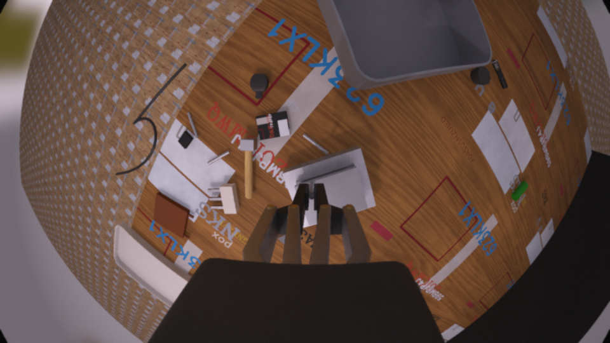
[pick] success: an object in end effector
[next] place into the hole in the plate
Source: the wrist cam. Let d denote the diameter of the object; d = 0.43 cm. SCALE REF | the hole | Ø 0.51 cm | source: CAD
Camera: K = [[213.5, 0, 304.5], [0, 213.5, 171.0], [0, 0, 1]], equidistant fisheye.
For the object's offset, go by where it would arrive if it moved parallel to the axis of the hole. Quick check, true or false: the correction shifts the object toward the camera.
False
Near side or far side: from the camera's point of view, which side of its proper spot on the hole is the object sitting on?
Near side
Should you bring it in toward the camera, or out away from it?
Out away from it
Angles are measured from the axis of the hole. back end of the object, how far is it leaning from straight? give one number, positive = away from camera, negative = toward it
-5°
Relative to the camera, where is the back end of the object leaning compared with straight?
Toward the camera
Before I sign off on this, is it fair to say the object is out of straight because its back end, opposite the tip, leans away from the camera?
No
